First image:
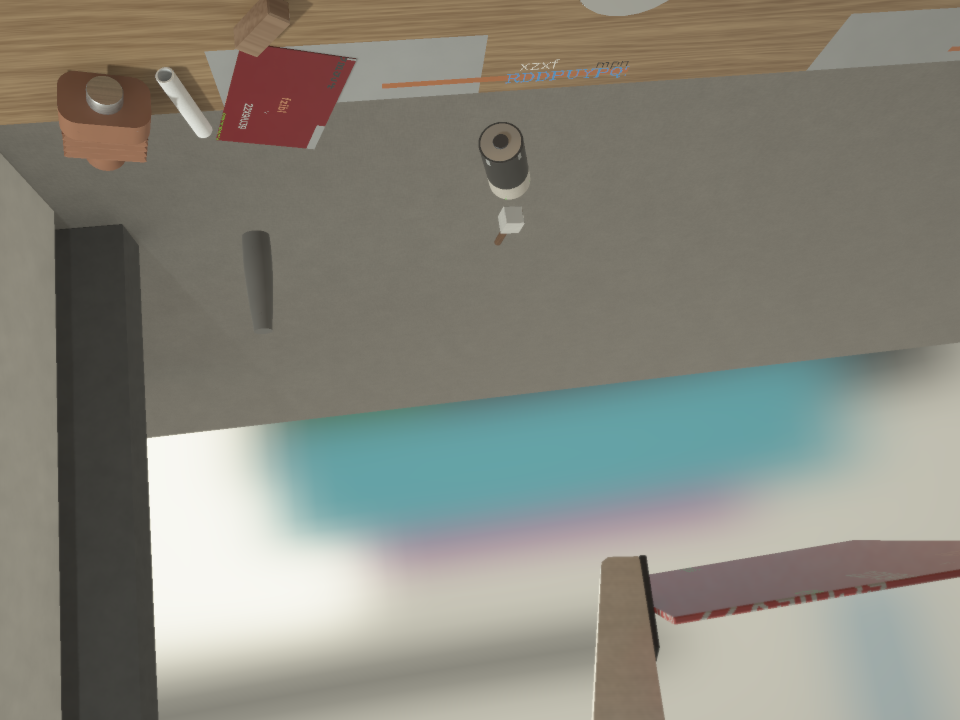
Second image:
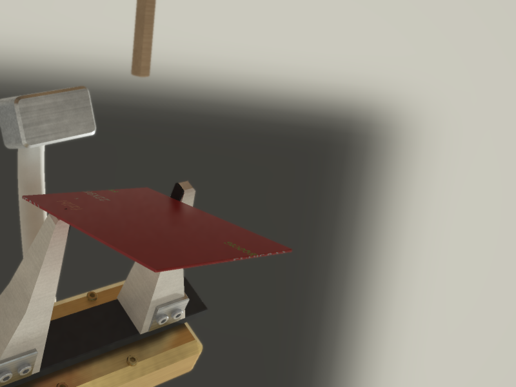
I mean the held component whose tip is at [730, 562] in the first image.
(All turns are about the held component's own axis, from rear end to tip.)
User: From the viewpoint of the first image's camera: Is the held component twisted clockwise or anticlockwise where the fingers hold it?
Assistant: Anticlockwise

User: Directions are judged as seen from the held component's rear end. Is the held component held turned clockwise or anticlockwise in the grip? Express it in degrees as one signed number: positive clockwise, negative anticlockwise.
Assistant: -8.0

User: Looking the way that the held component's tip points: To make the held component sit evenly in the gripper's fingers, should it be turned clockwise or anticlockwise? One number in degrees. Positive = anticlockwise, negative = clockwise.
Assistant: -8.0
